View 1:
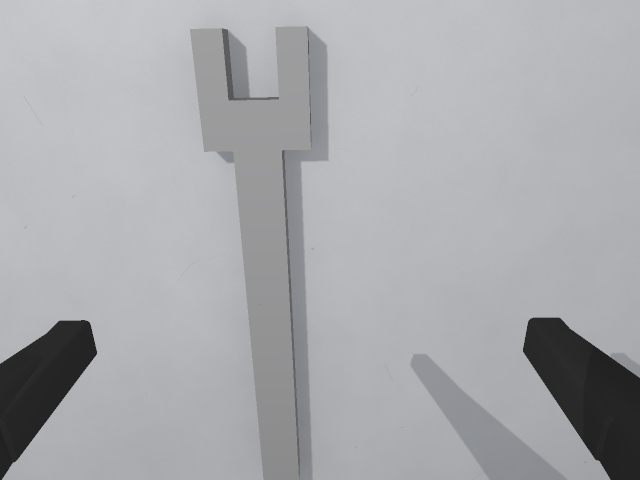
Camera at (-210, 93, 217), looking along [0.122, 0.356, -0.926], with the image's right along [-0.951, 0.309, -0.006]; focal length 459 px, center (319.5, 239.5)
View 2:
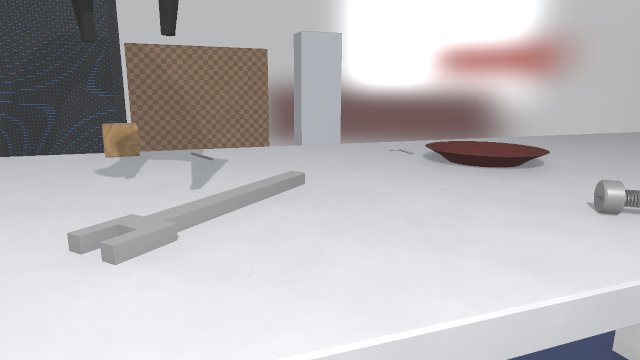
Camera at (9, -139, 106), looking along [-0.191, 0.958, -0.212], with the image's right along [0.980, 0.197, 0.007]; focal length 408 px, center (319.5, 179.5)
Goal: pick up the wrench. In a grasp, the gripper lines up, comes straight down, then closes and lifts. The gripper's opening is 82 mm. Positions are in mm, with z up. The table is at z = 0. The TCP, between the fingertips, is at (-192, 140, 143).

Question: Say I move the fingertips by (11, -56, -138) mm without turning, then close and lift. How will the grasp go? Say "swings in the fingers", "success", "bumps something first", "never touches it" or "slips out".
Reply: swings in the fingers

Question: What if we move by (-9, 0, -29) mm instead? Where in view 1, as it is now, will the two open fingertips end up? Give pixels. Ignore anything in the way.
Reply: (179, 261) and (511, 258)

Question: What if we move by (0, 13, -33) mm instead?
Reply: (175, 306) and (481, 304)
